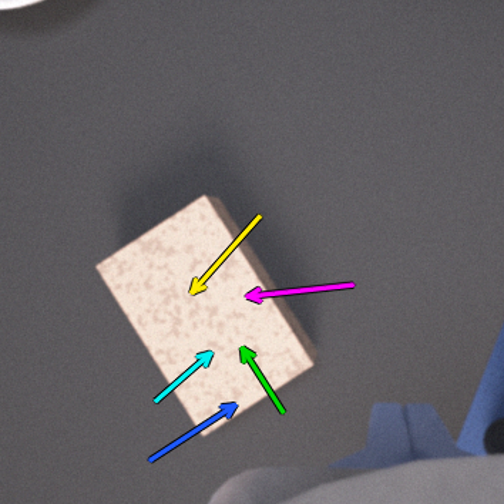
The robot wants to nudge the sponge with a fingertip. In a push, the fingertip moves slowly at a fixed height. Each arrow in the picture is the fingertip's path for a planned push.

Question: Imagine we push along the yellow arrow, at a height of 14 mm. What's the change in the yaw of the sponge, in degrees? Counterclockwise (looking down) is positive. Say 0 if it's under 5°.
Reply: 27
